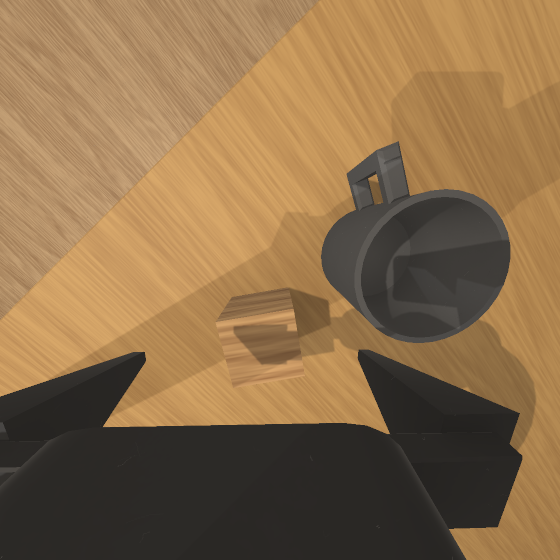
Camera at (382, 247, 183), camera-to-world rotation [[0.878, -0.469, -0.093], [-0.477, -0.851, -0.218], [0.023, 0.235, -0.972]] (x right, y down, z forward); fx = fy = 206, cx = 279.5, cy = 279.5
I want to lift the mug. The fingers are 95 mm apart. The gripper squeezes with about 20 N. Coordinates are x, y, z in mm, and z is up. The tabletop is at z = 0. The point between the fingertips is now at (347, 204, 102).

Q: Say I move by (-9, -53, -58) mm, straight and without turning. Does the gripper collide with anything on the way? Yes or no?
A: No
